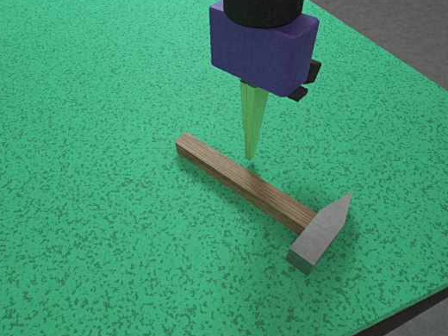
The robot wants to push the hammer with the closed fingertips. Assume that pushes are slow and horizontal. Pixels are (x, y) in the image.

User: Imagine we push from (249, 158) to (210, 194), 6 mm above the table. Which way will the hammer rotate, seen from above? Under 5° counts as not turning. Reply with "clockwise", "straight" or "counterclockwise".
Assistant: counterclockwise
